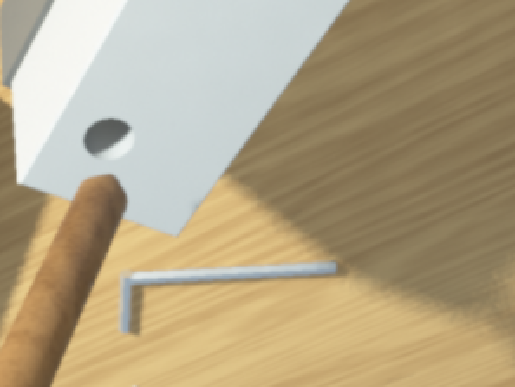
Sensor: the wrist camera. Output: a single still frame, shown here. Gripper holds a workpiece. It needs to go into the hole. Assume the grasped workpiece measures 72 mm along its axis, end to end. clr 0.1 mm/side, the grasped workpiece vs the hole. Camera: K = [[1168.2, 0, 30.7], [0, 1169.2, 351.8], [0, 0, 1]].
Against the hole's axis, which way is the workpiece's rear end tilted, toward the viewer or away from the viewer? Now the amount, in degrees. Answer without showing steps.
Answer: Toward, 6°

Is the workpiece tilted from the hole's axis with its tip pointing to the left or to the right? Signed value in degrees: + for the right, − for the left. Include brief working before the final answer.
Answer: Tip at (110, 179)
30 mm back along its center line: (55, 302)
If it were straight, that would be at (129, 315)
The difference has a component of 71.8 px to the left
At about 7.13 px/mm, that's 71.8 / 7.13 = 10.1 mm
Its rear end leans asin(10.1 / 30) = 20° that way, so its tip points to the right
Answer: 20

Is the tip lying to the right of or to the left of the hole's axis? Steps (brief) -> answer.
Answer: Tip at (110, 179), hole at (108, 139)
Gap along the axis ≈ 11.0 mm
Pushed straight in, it lands at (104, 137)
Its miss has a component of 4.0 px to the left
Scale that way ≈ 6.11 px/mm
Offset = 4.0 / 6.11 = 0.7 mm
Answer: Left

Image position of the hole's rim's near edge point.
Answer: (105, 118)

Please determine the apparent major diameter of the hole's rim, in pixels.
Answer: 51 px

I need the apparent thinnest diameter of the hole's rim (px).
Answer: 41 px

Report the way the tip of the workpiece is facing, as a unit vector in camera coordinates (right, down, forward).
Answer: [0.31, -0.67, 0.67]
